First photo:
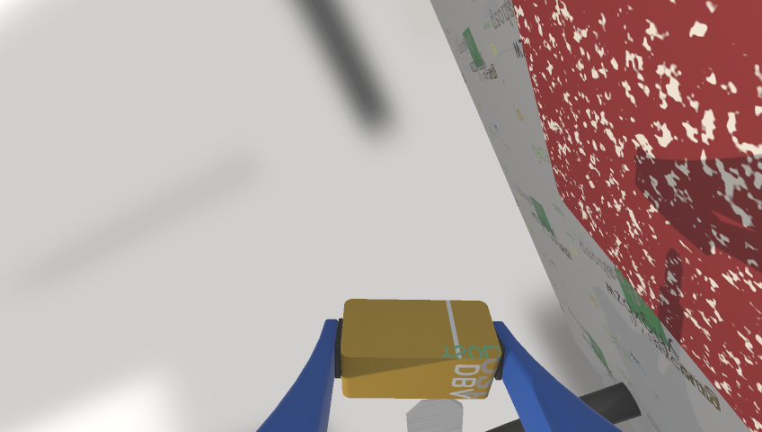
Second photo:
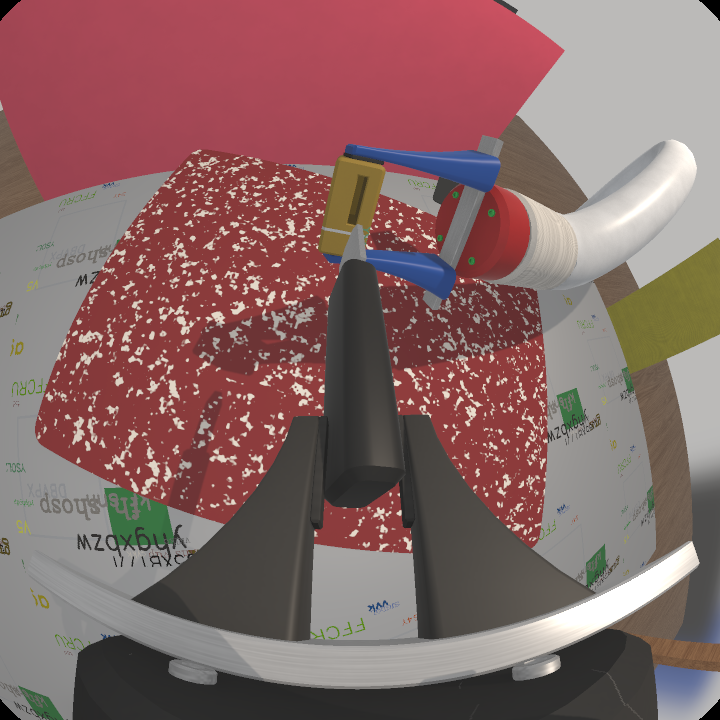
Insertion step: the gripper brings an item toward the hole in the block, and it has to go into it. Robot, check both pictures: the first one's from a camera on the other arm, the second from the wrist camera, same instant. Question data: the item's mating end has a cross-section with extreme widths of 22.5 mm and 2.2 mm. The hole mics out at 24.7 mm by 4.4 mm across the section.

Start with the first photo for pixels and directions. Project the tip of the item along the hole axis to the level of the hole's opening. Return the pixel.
(439, 374)
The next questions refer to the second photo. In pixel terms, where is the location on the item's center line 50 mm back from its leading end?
(352, 307)
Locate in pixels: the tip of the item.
(349, 239)
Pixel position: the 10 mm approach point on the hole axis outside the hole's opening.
(357, 205)
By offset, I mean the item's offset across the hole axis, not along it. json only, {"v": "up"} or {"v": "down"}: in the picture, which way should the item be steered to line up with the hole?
{"v": "up"}
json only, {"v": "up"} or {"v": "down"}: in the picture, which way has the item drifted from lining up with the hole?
{"v": "down"}
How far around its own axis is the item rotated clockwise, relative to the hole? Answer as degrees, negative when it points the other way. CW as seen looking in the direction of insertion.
+8
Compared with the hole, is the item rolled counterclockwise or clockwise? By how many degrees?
clockwise, 8°
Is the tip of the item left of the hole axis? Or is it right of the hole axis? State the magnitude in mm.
left, 3.7 mm
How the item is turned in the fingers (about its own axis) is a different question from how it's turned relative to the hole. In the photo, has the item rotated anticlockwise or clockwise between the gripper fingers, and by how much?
It has rotated 22° clockwise between the fingers.
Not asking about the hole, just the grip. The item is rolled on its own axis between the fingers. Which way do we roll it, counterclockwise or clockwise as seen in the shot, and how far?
Counterclockwise, 22°
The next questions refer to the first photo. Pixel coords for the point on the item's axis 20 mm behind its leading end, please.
(434, 427)
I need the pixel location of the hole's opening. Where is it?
(397, 375)
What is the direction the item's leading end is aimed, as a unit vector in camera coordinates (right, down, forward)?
[-0.08, -0.84, -0.53]
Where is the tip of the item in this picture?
(434, 399)
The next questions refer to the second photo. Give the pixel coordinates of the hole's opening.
(357, 200)
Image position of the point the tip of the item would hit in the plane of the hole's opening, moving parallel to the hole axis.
(349, 229)
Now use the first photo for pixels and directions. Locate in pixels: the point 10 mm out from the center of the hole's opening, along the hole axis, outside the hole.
(396, 390)
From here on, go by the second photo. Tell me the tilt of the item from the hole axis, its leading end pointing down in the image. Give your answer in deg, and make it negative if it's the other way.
-7
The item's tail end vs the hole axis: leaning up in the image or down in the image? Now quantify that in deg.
down, 7°
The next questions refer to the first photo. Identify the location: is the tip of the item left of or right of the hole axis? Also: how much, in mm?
right, 14.6 mm
